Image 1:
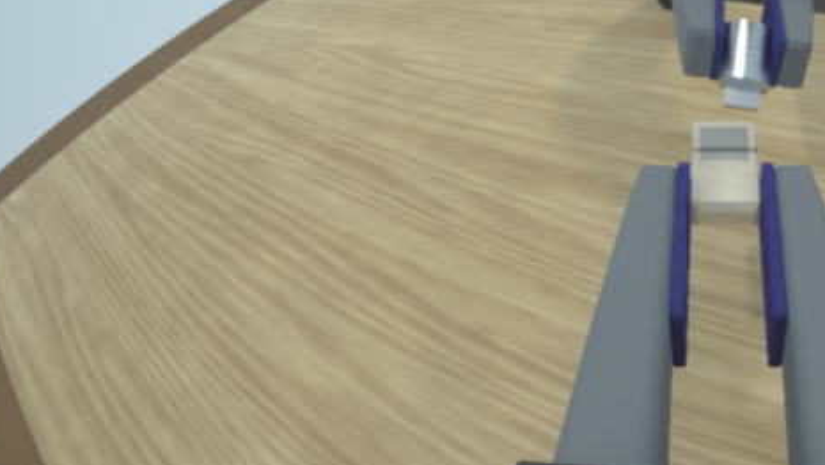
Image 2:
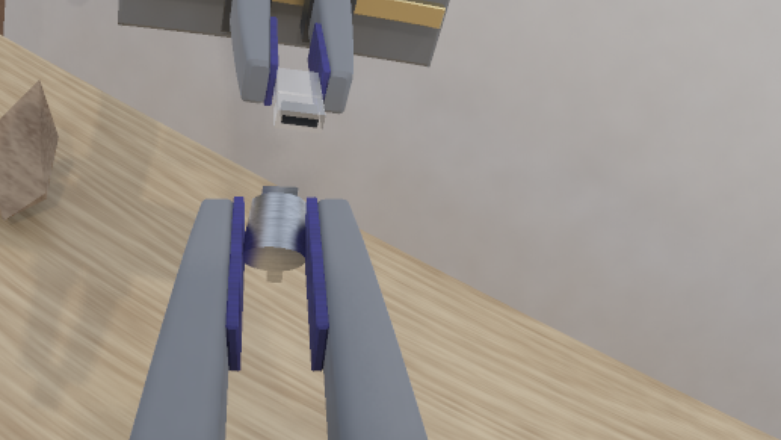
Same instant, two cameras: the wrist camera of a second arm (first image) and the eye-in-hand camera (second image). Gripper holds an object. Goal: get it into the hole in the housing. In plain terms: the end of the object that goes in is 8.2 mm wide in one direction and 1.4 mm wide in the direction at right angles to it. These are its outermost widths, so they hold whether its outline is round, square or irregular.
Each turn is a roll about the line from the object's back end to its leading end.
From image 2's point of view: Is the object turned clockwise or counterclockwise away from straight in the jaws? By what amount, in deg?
0°
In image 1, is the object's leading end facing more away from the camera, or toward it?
Toward
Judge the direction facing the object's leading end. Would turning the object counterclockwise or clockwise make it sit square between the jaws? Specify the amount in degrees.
0°
